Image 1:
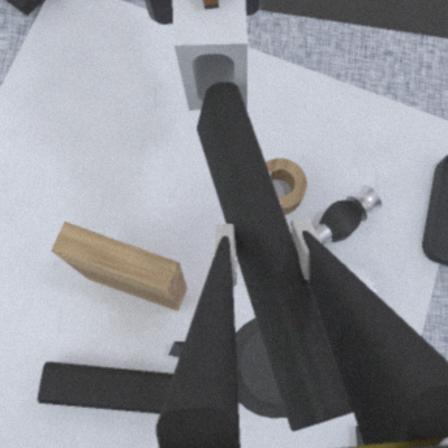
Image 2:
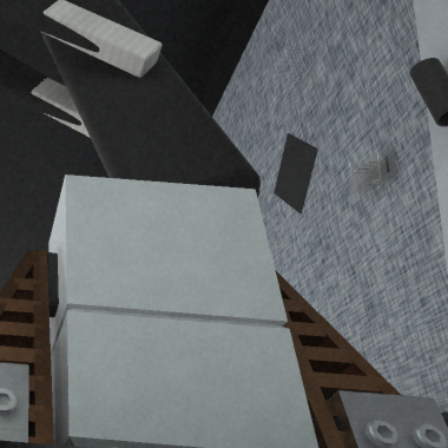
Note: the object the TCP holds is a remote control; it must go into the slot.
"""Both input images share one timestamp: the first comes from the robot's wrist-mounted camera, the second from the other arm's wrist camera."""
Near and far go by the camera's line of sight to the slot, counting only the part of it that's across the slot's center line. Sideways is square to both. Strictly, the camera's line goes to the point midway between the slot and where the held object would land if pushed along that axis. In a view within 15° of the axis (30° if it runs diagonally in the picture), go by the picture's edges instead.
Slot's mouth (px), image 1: (215, 80)
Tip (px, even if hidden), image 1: (216, 108)
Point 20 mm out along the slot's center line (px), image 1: (217, 128)
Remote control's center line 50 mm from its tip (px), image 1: (250, 211)
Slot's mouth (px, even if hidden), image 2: (143, 218)
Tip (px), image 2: (196, 207)
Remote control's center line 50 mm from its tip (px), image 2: (135, 108)
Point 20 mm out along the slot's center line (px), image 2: (137, 157)
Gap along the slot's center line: 4.3 mm
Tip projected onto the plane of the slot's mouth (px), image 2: (199, 221)
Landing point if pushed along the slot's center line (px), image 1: (216, 99)
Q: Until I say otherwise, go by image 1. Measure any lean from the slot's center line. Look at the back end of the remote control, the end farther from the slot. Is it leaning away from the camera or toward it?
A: Toward it
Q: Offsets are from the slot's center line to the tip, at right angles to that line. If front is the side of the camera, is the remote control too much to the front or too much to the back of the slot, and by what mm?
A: Too much to the back, 13.1 mm.
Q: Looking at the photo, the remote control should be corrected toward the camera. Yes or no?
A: Yes
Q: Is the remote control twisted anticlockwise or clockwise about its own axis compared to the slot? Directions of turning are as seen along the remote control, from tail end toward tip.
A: Clockwise
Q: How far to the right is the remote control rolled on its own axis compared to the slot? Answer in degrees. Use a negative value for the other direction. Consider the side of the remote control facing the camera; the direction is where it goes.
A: 18
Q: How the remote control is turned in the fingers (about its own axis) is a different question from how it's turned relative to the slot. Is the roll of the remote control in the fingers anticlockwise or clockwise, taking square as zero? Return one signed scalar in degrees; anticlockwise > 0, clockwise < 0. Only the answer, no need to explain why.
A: -17
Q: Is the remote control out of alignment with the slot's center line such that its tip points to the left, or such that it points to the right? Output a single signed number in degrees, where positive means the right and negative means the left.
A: -13
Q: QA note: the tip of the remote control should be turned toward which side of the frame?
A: Right
